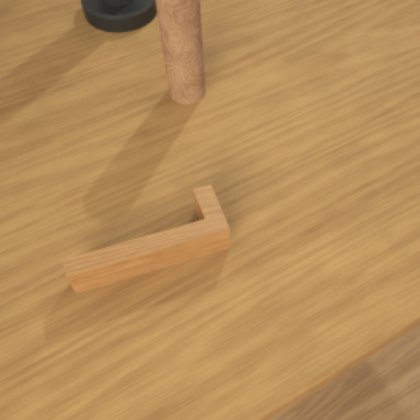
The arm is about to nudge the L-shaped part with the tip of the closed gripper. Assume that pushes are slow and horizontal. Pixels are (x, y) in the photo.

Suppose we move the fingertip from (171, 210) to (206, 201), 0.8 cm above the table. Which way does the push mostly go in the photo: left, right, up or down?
right

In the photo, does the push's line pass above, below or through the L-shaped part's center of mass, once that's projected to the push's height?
Above it

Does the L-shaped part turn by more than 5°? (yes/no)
yes
